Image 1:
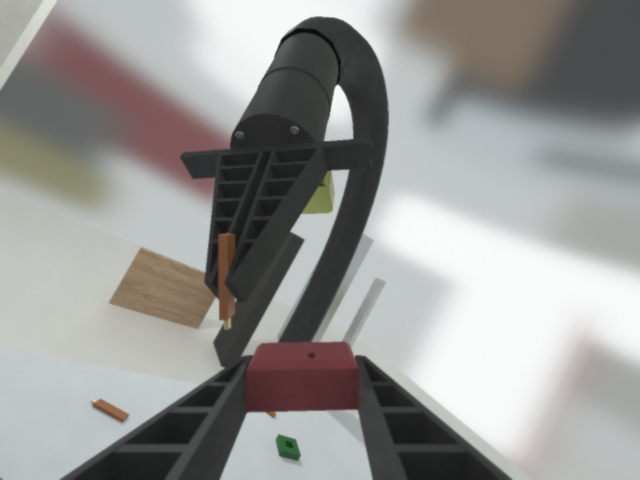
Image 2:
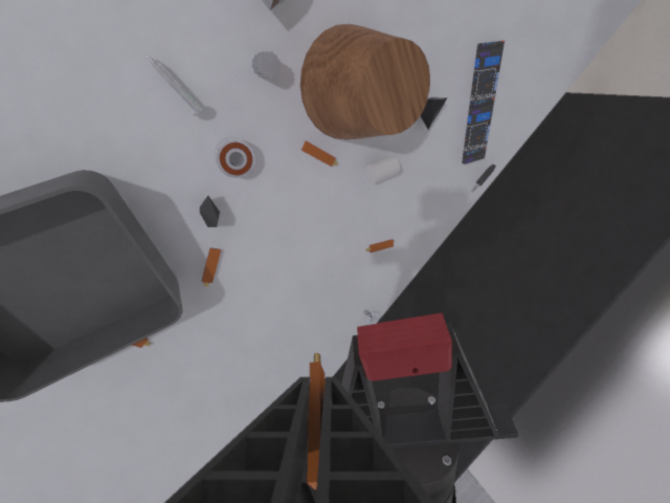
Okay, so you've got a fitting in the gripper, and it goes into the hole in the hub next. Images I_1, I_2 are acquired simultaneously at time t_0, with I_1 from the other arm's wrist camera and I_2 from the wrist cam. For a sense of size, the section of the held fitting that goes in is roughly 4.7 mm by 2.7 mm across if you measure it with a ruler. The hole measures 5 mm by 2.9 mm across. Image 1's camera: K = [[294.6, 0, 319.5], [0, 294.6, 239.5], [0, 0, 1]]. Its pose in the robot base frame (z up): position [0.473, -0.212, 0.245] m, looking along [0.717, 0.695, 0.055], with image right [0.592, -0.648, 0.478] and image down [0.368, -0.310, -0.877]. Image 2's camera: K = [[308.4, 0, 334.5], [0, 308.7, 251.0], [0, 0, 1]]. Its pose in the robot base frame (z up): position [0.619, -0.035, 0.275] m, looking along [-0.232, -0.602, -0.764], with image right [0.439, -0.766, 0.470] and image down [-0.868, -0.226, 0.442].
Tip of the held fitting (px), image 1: (227, 327)
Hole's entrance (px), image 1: (311, 355)
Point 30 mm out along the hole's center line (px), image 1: (312, 269)
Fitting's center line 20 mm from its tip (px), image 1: (227, 281)
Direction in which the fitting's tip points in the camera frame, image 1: [-0.02, 1.00, 0.07]
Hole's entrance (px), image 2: (415, 370)
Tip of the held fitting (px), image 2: (317, 355)
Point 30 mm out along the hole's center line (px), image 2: (434, 451)
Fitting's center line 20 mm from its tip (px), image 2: (317, 411)
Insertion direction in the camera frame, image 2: [-0.02, -0.65, 0.76]
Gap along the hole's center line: 2.1 mm
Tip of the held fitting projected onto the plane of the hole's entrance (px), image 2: (317, 350)
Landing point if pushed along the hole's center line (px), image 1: (227, 332)
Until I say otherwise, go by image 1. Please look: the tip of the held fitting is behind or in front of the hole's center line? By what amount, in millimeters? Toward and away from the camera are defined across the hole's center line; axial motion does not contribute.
30.5 mm behind
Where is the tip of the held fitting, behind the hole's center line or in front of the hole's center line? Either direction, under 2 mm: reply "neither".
Behind
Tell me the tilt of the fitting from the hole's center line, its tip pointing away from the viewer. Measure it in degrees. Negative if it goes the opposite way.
3
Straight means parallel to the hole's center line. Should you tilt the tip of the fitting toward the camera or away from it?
toward
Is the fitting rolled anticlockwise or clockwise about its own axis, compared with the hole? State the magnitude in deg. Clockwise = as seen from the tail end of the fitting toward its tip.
Unclear from this view: somewhere between 33° clockwise and 7° anticlockwise. I'd look again from closer, or from another side.
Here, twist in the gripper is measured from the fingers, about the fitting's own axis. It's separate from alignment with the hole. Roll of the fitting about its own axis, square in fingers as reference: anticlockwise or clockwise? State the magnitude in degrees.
Hard to tell from this view: probably between 4° anticlockwise and 44° anticlockwise. I'd look again from closer, or from another side.
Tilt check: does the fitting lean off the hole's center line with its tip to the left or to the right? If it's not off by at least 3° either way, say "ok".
ok
